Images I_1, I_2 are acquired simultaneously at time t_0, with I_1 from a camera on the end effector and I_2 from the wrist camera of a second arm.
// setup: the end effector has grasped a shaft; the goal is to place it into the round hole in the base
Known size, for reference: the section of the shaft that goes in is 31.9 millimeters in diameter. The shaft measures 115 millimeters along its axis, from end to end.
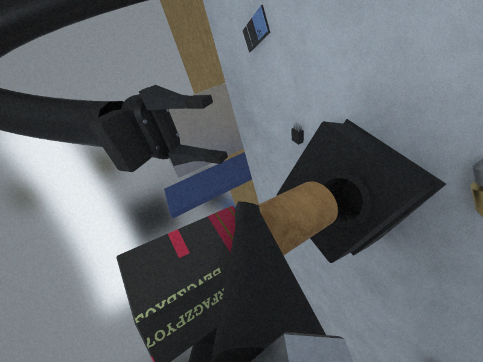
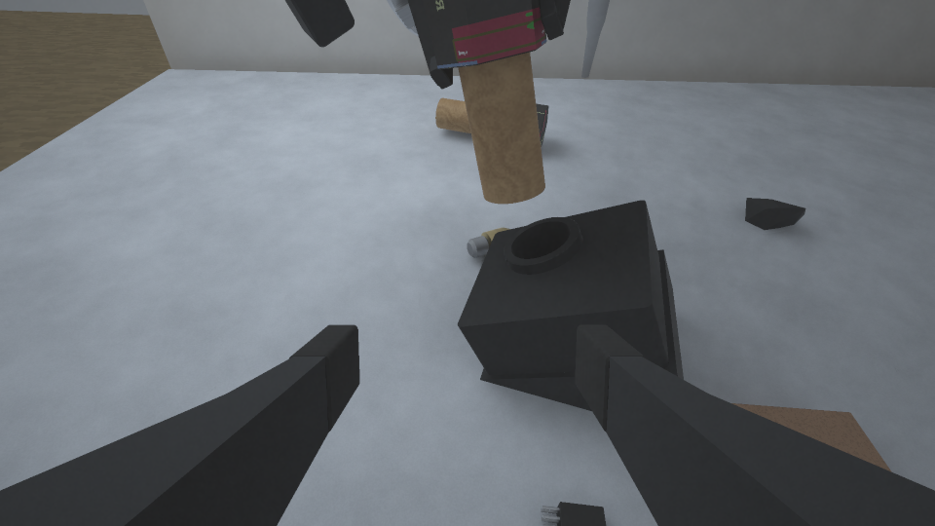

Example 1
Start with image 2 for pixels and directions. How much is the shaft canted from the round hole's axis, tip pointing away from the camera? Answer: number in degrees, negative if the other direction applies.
-1

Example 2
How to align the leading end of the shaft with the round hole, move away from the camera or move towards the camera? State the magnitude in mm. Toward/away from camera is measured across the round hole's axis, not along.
Towards, 1 mm

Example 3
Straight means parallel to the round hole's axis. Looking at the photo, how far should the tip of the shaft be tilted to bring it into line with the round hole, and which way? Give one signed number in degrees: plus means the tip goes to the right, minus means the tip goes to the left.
13°

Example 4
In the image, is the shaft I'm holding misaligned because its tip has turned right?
No

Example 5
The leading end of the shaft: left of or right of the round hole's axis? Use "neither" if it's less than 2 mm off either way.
Left

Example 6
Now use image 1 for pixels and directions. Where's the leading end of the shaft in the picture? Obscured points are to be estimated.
(316,203)

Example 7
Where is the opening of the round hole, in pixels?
(339,199)

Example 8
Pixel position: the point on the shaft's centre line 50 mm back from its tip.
(259,235)

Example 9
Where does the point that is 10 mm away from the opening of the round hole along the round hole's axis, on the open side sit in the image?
(332,201)

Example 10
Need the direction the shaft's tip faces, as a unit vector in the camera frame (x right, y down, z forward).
[0.82, -0.31, 0.48]

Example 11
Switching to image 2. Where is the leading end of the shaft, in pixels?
(514,190)

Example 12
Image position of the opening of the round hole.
(539,239)

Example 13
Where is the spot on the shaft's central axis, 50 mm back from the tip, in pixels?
(498,88)

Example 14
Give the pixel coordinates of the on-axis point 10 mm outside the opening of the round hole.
(533,224)

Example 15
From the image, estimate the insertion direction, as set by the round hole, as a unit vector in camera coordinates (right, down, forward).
[0.42, 0.77, 0.49]

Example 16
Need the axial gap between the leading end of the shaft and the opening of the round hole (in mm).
32 mm

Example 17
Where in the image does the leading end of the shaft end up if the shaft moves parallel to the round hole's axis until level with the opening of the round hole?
(535,240)

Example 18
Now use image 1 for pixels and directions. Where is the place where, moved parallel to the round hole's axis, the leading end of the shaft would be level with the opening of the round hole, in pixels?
(341,196)

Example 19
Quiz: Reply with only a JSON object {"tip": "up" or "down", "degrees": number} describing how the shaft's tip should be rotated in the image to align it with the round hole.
{"tip": "down", "degrees": 11}
